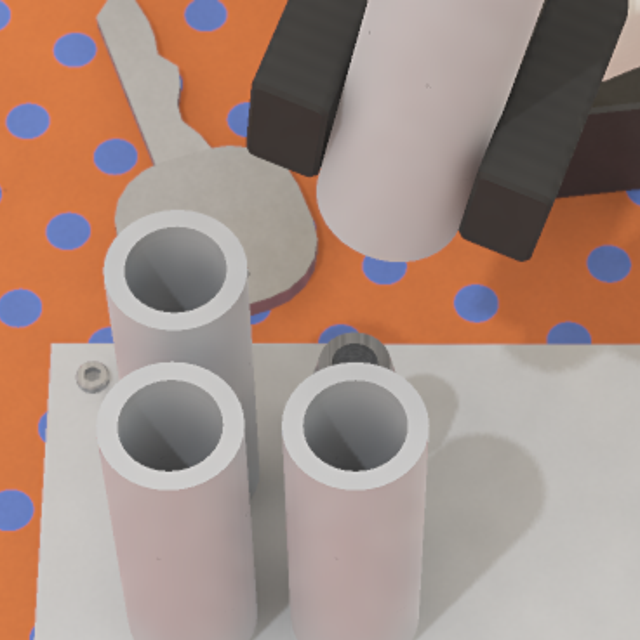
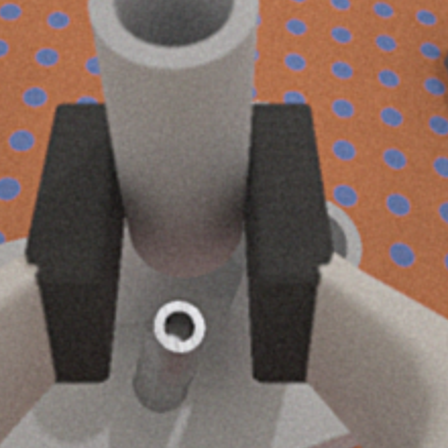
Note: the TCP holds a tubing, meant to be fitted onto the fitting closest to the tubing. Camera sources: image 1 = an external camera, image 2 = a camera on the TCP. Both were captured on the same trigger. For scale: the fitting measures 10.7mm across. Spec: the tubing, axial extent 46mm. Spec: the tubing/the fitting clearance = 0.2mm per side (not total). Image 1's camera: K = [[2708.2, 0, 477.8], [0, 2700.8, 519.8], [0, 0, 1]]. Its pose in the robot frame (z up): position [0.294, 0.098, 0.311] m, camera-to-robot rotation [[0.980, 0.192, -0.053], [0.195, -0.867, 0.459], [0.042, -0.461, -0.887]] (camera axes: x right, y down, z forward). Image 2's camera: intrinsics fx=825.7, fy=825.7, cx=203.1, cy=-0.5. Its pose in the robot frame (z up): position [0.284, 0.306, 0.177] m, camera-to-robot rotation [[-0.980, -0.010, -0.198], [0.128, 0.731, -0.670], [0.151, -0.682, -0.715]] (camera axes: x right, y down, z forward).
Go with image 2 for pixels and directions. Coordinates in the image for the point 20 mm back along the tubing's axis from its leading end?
[181, 146]
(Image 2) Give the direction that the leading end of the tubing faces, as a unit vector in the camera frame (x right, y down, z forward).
[0.01, 0.64, 0.76]
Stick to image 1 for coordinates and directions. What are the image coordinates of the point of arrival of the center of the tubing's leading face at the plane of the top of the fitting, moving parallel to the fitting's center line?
[385, 371]
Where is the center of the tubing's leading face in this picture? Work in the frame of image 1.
[389, 200]
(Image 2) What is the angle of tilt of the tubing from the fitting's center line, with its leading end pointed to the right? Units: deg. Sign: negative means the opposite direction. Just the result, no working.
+7.9
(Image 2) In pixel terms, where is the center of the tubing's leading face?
[185, 222]
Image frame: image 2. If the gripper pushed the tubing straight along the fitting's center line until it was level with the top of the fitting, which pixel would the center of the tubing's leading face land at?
[157, 325]
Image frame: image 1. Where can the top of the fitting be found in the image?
[354, 363]
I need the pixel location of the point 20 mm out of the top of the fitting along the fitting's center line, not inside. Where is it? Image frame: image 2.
[197, 272]
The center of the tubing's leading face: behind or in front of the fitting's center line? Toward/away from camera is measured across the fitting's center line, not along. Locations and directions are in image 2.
In front
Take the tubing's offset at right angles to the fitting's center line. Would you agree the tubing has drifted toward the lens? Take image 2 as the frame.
Yes
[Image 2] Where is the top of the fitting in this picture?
[179, 326]
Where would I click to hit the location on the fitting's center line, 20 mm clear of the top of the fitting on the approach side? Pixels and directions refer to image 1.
[355, 268]
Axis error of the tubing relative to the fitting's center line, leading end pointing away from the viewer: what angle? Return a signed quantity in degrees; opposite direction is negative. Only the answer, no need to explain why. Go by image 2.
+5.8
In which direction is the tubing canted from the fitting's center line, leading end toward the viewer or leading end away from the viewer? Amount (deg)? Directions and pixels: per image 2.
5.8° away
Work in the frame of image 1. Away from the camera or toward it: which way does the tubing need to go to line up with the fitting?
away
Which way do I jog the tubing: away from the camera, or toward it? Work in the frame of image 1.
away
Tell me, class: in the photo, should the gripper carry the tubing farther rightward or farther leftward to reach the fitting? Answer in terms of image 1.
It should carry it farther leftward.
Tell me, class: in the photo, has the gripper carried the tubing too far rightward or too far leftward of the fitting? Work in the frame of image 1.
It has carried it too far rightward.
